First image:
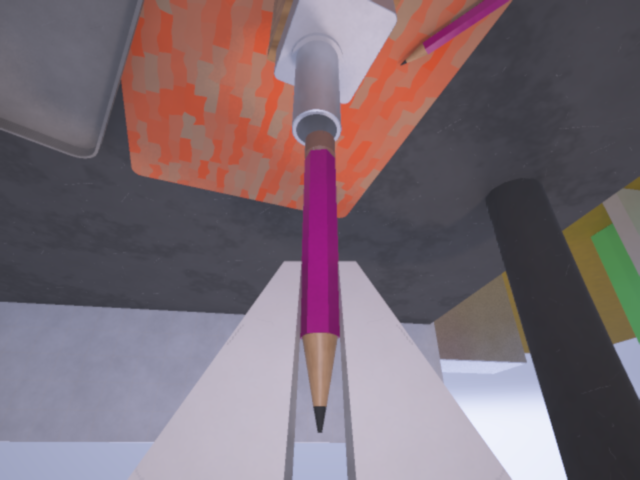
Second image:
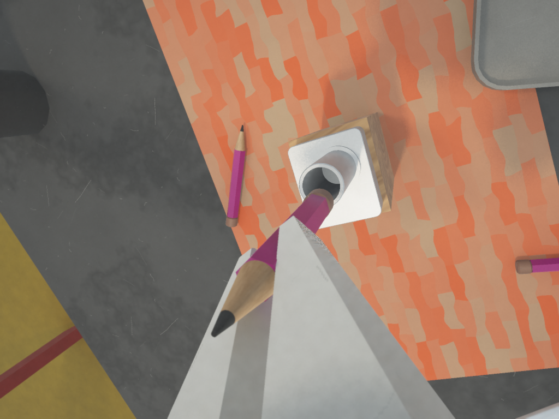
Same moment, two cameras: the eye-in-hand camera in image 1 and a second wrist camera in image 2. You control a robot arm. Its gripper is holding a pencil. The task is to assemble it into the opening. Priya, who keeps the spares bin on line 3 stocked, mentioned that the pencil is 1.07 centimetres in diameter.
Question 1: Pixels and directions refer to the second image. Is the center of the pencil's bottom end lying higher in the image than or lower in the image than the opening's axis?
Lower

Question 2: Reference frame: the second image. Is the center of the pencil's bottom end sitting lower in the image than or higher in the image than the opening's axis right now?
Lower

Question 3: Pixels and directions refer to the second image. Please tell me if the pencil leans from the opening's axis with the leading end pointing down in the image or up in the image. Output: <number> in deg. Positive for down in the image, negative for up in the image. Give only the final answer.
0.0

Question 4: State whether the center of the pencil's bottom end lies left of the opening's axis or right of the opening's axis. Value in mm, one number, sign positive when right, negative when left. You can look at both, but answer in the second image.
1.8

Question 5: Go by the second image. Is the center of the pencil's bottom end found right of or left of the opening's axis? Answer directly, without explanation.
Right
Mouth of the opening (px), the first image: (316, 130)
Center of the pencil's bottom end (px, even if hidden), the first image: (319, 140)
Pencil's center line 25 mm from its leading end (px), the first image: (319, 195)
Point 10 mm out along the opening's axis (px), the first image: (316, 149)
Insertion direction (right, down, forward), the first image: [0.00, -0.86, 0.51]
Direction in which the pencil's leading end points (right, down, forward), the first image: [0.00, -0.86, 0.51]
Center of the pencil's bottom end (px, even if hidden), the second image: (320, 201)
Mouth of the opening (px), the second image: (321, 186)
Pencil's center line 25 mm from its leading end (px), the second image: (305, 219)
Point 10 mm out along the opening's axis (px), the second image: (316, 191)
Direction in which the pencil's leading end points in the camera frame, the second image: [0.29, -0.26, 0.92]
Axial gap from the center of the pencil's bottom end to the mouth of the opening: 9.4 mm
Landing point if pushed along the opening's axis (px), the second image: (325, 195)
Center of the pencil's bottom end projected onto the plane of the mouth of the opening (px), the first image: (319, 121)

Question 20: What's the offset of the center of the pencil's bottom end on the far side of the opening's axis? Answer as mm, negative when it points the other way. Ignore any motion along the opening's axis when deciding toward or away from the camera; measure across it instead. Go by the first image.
-4.2

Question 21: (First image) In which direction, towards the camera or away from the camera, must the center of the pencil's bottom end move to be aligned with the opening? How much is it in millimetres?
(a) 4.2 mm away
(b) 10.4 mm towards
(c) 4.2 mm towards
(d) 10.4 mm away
a
